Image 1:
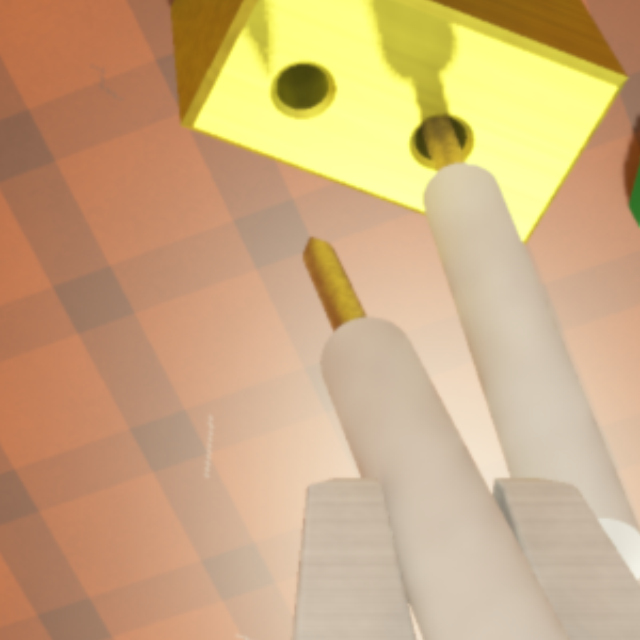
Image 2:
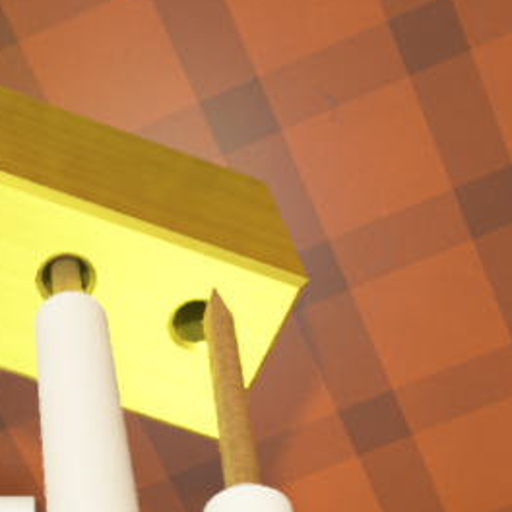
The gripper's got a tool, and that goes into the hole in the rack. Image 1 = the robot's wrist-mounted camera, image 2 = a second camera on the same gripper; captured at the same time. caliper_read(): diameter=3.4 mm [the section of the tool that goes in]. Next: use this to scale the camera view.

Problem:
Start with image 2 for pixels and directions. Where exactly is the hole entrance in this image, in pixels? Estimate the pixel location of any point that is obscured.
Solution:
(197, 324)
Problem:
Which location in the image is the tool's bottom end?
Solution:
(214, 288)
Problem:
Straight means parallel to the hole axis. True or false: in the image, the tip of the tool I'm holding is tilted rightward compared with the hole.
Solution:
True
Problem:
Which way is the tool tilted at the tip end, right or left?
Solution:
Right
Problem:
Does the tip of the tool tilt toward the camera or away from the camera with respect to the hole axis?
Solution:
toward
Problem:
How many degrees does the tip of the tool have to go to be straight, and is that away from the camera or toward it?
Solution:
14°, away from the camera
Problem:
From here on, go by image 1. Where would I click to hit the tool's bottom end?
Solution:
(311, 239)
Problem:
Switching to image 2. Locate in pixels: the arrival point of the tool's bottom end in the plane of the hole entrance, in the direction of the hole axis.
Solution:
(199, 241)
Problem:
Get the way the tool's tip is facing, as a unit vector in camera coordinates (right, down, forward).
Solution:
[0.02, -0.61, 0.79]
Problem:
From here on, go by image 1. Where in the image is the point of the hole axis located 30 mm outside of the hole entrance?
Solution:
(340, 252)
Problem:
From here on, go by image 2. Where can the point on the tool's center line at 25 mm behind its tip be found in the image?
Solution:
(240, 466)
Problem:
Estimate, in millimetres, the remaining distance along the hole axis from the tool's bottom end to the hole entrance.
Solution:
11.8 mm
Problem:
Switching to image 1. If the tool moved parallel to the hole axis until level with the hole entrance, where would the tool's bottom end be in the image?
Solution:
(298, 177)
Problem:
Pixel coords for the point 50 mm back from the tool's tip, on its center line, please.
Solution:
(417, 470)
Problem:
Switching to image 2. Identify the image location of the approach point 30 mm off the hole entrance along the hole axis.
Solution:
(237, 471)
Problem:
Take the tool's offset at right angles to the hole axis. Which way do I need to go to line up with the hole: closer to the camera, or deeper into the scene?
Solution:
Deeper into the scene.
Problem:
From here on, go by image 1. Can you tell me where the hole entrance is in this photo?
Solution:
(303, 90)
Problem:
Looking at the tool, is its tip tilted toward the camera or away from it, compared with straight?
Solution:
away
